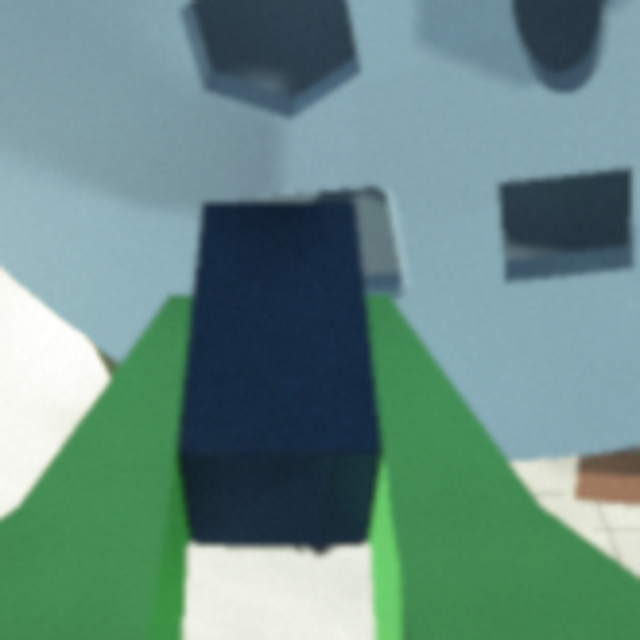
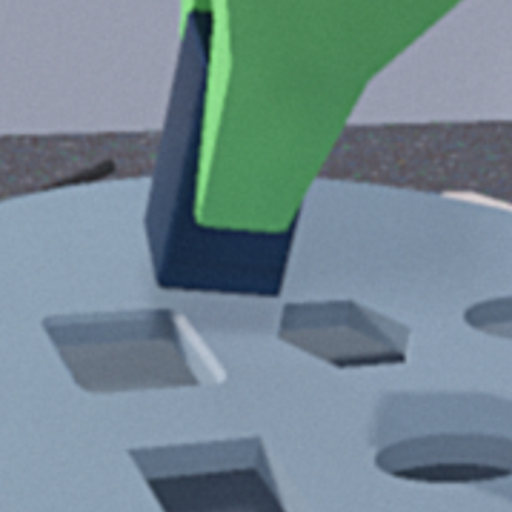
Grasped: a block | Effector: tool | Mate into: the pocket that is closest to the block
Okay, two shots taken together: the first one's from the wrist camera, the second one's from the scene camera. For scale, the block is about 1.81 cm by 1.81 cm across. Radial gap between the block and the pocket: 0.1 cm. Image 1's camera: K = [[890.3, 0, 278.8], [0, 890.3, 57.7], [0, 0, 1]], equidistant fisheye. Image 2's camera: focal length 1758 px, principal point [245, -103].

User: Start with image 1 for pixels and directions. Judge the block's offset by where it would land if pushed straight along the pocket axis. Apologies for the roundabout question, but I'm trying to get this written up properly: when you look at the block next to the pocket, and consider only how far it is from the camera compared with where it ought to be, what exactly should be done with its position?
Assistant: Move it farther from the camera
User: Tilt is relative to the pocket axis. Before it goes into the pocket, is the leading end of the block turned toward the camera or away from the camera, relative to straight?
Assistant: away
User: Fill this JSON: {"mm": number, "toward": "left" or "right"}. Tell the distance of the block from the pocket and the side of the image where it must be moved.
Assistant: {"mm": 5.6, "toward": "right"}
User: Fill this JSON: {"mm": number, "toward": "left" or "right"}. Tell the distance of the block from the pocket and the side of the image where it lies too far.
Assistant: {"mm": 5.6, "toward": "left"}
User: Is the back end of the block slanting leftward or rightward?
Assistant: It slants rightward.
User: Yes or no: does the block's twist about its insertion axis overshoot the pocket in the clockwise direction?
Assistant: Yes
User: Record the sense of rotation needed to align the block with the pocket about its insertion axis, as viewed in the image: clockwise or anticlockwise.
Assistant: anticlockwise
